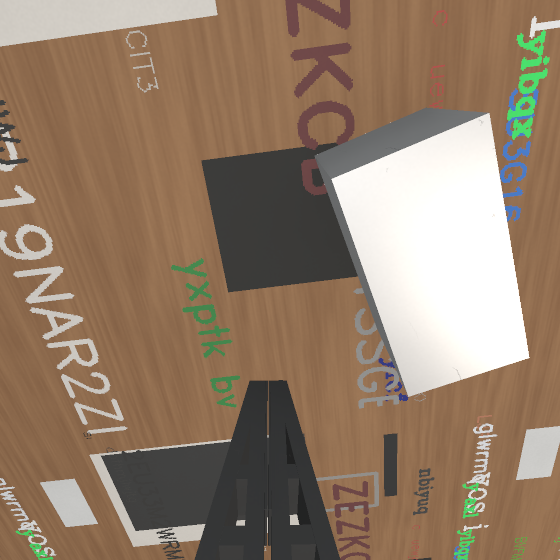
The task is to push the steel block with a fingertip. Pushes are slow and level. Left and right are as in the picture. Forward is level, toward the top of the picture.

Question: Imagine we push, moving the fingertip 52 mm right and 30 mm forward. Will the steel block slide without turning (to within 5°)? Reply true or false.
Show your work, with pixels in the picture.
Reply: The push goes from [268, 396] to [467, 302].
In the picture, it goes mostly right.
The center of mass is at [417, 252]. Projected to the push's height, it's at [424, 260].
The push's line passes below the center of mass.
Pushing right, below the center of mass, turns it counterclockwise.
Answer: false
